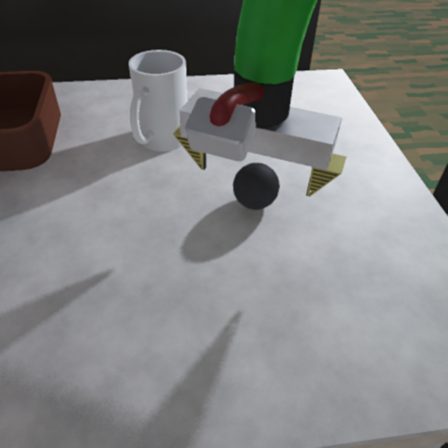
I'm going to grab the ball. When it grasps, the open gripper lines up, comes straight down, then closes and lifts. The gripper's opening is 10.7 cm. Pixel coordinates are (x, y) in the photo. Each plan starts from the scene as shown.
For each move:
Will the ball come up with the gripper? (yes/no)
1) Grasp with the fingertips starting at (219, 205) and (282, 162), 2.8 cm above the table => yes
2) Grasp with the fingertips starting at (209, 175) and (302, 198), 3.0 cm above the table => yes
